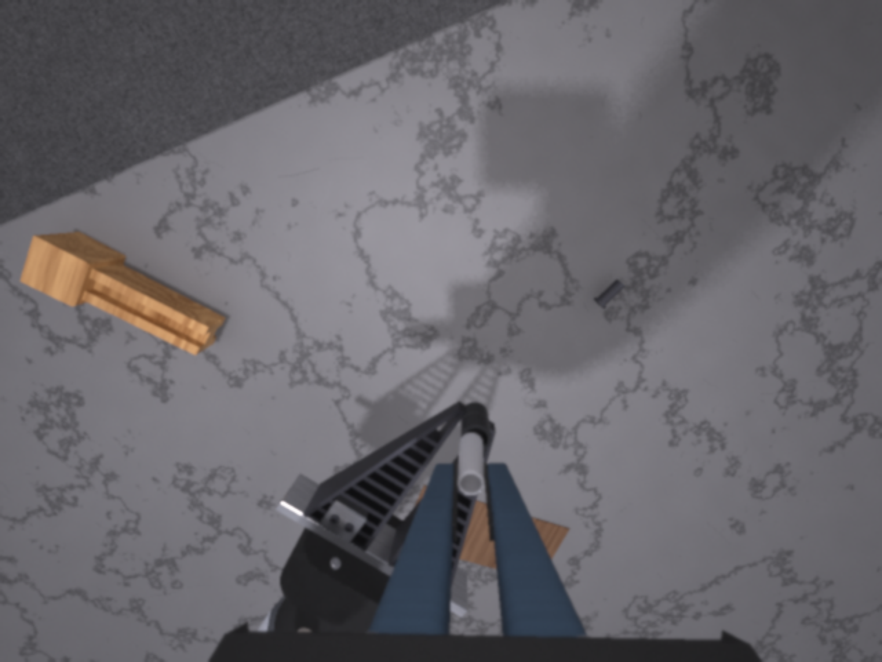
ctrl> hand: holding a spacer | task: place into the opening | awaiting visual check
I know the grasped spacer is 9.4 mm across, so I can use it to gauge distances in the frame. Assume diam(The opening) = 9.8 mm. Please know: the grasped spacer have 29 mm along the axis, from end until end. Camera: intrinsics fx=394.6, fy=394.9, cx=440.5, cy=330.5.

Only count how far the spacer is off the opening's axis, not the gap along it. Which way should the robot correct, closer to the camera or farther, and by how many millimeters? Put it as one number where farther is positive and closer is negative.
-1.7 mm
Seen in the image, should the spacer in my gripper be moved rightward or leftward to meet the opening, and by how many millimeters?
Rightward, 2.1 mm
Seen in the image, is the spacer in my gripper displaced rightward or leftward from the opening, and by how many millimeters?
Leftward, 2.1 mm
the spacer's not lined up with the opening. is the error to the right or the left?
to the left
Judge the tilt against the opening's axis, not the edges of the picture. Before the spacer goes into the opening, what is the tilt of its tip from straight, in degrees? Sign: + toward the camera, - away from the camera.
-2°
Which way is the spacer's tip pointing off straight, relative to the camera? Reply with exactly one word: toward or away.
away
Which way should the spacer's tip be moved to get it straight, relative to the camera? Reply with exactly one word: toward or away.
toward
